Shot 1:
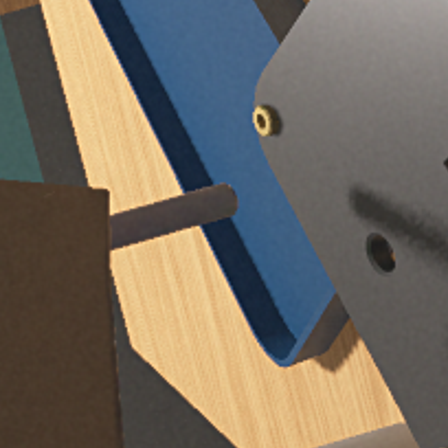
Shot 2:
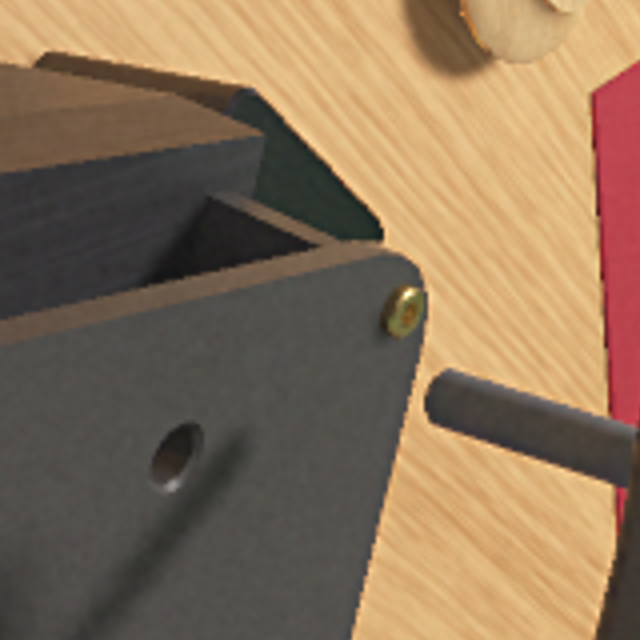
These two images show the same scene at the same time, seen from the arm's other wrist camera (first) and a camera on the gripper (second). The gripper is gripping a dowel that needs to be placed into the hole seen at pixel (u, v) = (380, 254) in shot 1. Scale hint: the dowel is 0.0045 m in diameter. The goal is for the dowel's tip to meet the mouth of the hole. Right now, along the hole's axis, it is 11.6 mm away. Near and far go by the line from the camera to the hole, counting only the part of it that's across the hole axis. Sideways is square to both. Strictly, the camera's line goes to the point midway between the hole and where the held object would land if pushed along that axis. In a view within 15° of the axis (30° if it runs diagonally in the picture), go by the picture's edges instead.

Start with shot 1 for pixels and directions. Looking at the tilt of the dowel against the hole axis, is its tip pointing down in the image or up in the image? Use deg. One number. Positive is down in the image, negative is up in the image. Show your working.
Tip at [232, 197]
10 mm back along its center line: [164, 217]
If it were straight, that would be at [167, 214]
The difference has a component of 1.5 px down in the image
At about 7.81 px/mm, that's 1.5 / 7.81 = 0.2 mm
Its rear end leans asin(0.2 / 10) = 1° that way, so its tip points up in the image
So: -1
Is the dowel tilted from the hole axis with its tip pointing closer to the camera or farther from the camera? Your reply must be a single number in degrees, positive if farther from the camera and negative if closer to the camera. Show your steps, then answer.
If it were straight, the dowel would be seen about 61° from end-on
It's seen about 68° from end-on
Its rear end leans 68 - 61 = 7° farther from the camera, so its tip points closer to the camera
So: -7
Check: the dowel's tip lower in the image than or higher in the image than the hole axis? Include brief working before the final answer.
Tip at [232, 197], hole at [380, 254]
Gap along the axis ≈ 11.6 mm
Pushed straight in, it lands at [304, 179]
Its miss has a component of 92.8 px up in the image
Scale that way ≈ 7.89 px/mm
Offset = 92.8 / 7.89 = 11.8 mm
So: Higher
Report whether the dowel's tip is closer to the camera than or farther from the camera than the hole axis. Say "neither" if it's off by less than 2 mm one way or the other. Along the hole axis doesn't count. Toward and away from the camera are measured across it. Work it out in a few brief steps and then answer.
Shot 1: tip at [232, 197], hole at [380, 254]
Shot 2: tip at [435, 394], hole at [176, 457]
Let g be the gap along the axis, d the offset away from shot 1's camera, and s the offset downward in shot 1
s ≈ -11.8 mm
In shot 1 it looks 15.5 mm out along the axis: 0.82 g + 0.57 d + 0.02 s = 15.5
In shot 2 it looks -13.1 mm across the axis (down is positive): -0.98 d + 0.2 s = -13.1
Solving: g = 11.6 mm, d = 11.0 mm
So: Farther
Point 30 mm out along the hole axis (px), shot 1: [174, 314]
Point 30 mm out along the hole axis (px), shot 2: [503, 633]
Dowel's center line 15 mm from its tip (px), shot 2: [603, 448]
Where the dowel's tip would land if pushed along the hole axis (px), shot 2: [319, 338]
